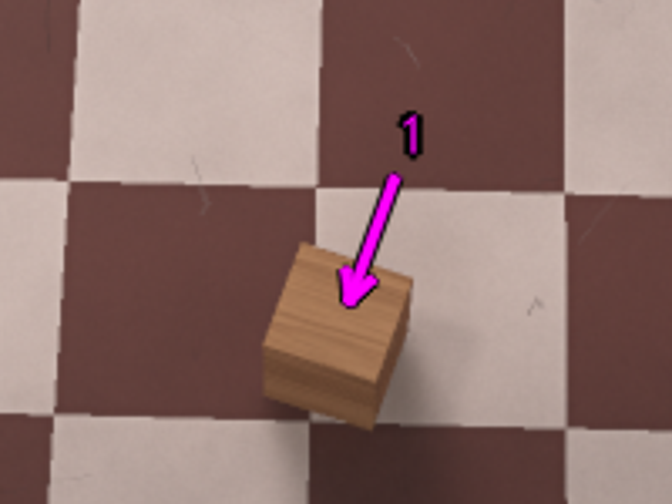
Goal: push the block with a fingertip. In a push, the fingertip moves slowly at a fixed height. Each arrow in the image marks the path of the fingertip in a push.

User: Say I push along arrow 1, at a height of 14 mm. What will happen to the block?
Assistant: It slides along with almost no turn.
